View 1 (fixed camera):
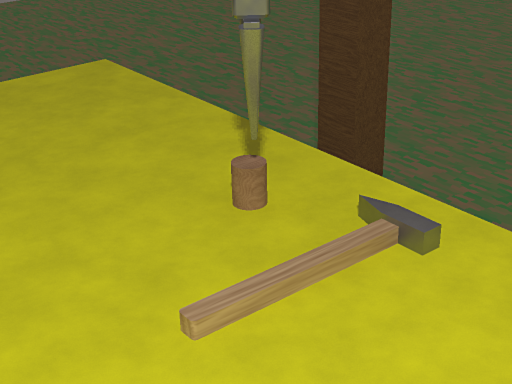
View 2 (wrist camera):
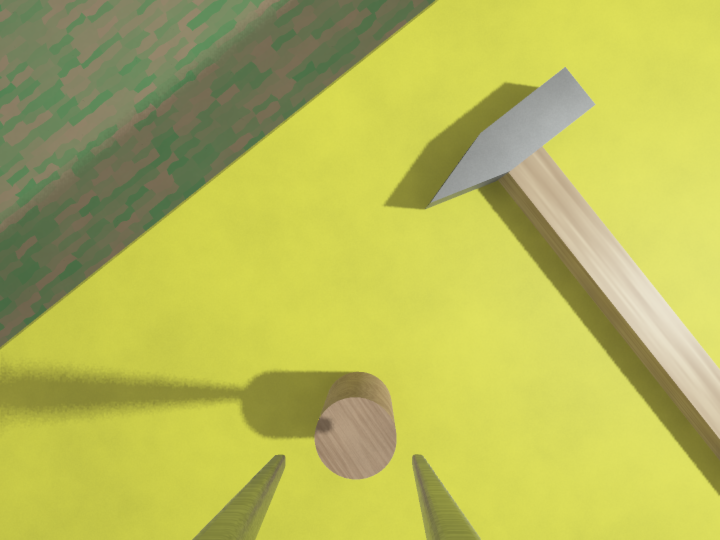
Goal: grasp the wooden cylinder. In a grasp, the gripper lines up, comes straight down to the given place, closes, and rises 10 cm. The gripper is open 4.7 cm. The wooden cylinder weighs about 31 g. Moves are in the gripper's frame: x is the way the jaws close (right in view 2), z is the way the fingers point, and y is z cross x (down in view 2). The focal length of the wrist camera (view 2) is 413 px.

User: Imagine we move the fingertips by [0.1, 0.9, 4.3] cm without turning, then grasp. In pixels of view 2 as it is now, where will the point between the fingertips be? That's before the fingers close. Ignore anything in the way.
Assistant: [357, 438]

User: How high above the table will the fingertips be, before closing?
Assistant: 3.9 cm

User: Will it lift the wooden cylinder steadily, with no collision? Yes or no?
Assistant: Yes

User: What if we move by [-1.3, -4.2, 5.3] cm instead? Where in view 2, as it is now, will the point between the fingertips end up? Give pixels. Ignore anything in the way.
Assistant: [326, 327]

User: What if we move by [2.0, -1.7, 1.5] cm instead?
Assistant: [400, 403]

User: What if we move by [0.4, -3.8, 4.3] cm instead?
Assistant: [361, 339]

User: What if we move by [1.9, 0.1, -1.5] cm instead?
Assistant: [402, 483]
